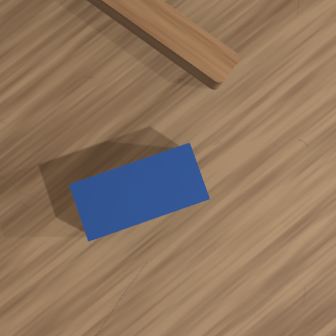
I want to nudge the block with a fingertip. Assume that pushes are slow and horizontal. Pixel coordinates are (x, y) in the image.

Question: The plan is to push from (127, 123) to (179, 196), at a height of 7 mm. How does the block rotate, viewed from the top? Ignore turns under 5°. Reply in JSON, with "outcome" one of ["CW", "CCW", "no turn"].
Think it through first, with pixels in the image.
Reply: In the image, it goes mostly down.
The center of mass is at (139, 192).
The push's line passes right of the center of mass.
Pushing down, right of the center of mass, turns it clockwise.
Answer: {"outcome": "CW"}
